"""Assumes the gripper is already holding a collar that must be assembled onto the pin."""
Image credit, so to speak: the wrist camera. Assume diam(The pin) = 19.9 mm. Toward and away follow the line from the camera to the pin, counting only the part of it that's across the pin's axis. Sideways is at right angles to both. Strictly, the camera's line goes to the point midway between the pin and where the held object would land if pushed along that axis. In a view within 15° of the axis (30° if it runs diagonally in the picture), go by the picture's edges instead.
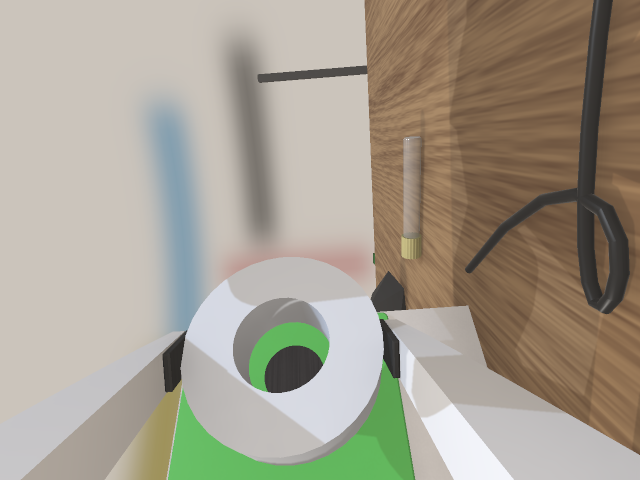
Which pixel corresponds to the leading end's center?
(291, 362)
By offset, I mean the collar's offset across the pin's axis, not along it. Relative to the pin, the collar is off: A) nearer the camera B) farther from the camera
B
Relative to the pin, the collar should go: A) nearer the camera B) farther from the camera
A
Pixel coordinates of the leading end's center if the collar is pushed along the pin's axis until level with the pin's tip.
(294, 371)
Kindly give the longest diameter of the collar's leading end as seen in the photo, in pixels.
186 px
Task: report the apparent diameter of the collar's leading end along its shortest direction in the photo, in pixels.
172 px
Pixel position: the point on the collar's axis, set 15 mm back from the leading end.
(282, 345)
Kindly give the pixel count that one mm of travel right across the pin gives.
3.1
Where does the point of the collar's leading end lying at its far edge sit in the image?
(265, 290)
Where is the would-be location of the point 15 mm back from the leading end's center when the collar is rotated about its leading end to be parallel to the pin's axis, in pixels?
(284, 344)
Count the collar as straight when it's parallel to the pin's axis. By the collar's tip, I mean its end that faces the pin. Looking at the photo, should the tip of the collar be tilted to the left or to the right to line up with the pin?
To the left.
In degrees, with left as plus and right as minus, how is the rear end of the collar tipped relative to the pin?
+2°
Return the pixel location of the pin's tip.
(294, 374)
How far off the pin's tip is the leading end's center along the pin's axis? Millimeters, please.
9.1 mm
